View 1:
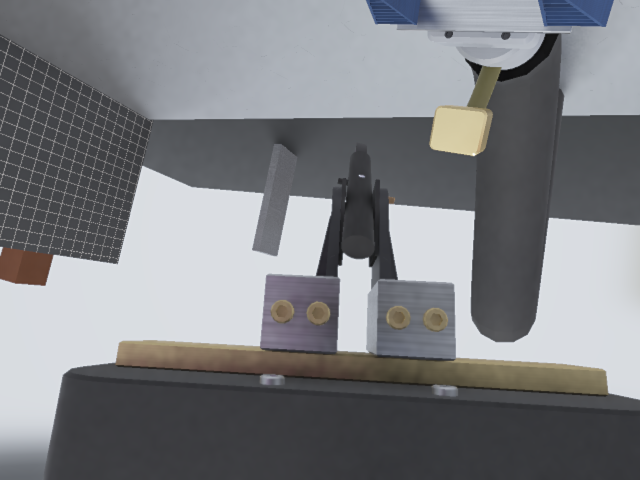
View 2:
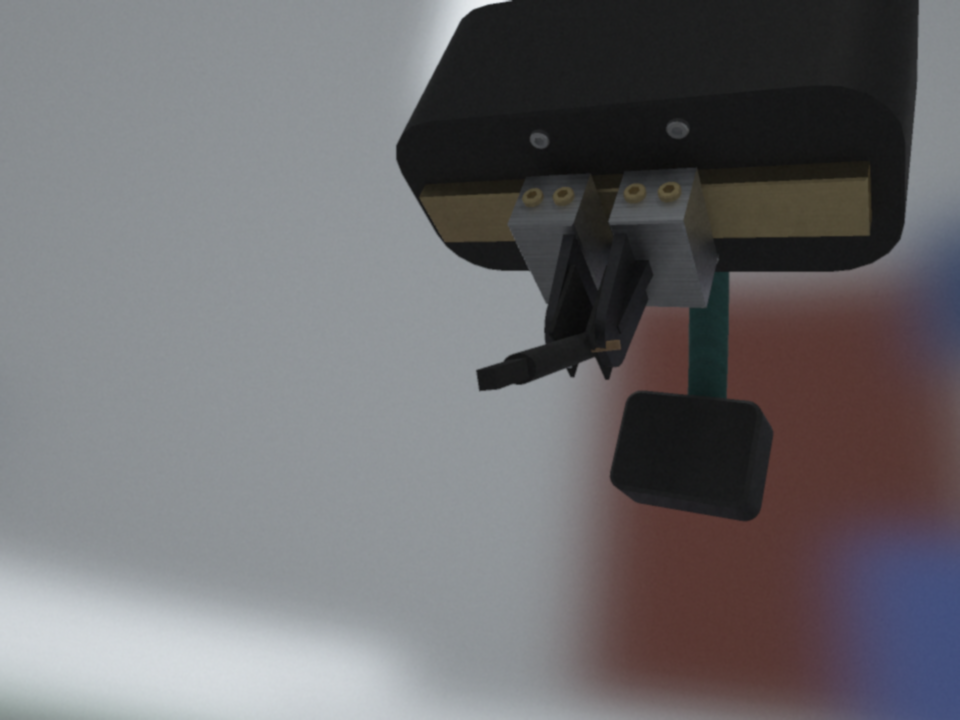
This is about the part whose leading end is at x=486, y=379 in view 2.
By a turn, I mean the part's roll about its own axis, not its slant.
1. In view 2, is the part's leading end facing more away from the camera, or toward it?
Toward

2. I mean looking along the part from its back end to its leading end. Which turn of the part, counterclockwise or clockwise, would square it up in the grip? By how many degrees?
Counterclockwise, 8.5°

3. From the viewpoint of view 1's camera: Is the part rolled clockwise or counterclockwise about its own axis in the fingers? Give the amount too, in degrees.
Clockwise, 8.5°

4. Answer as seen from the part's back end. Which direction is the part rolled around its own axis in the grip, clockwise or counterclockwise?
Clockwise
